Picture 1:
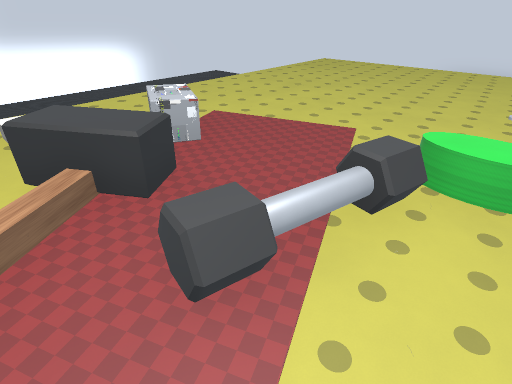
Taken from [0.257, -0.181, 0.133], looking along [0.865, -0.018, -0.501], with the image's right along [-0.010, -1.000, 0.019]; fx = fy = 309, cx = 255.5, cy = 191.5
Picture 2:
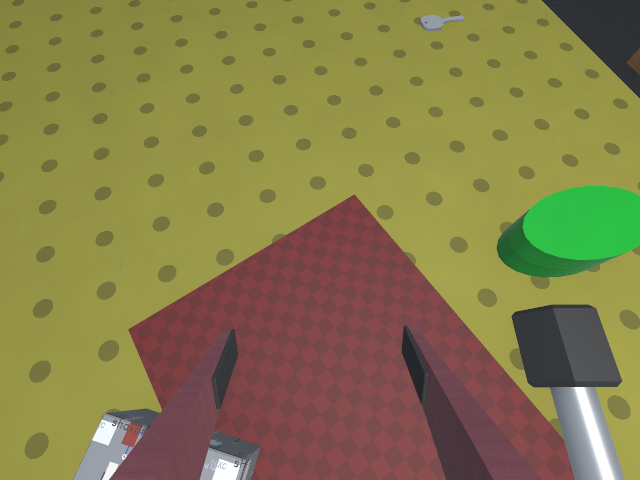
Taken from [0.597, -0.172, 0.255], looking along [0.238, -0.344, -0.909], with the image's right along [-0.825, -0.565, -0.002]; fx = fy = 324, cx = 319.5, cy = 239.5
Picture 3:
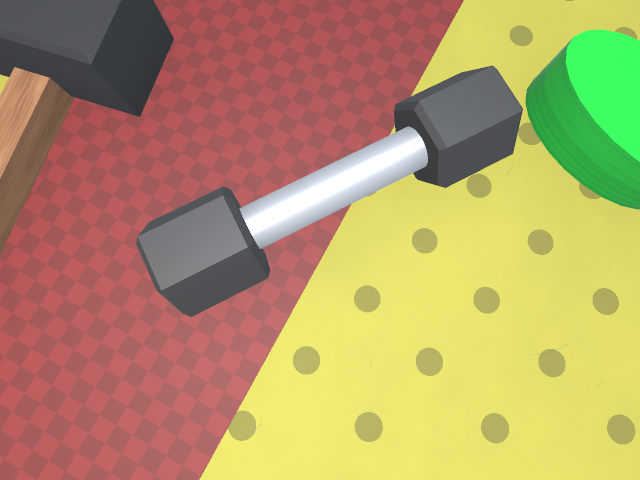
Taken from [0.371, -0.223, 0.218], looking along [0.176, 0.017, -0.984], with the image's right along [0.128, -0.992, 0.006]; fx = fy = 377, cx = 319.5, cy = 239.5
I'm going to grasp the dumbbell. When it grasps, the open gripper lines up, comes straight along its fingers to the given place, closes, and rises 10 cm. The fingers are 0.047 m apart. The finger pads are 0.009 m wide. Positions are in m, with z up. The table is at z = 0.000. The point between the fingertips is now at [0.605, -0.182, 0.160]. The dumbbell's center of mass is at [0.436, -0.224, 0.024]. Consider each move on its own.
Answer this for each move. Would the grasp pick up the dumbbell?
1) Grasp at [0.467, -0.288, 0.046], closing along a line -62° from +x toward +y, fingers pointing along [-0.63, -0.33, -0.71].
No
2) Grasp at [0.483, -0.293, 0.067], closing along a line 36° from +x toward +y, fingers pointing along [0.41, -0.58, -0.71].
No
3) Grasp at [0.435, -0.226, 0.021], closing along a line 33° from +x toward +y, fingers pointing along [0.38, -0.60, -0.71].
Yes
